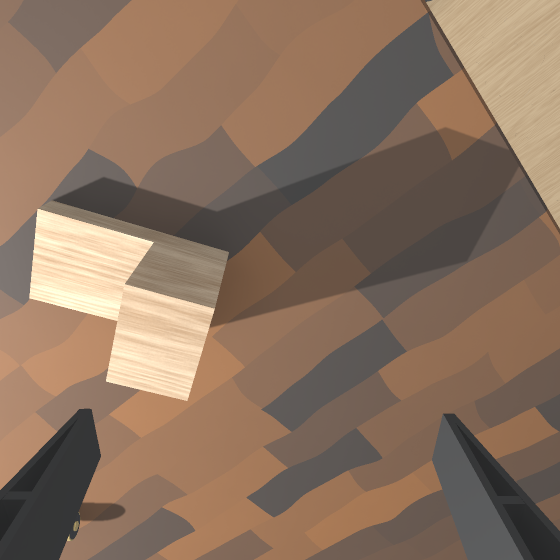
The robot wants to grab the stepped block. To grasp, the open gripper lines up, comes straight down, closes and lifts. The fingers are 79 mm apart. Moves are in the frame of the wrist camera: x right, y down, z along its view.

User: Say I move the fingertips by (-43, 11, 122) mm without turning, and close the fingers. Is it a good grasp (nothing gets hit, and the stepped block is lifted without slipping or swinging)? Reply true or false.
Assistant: false
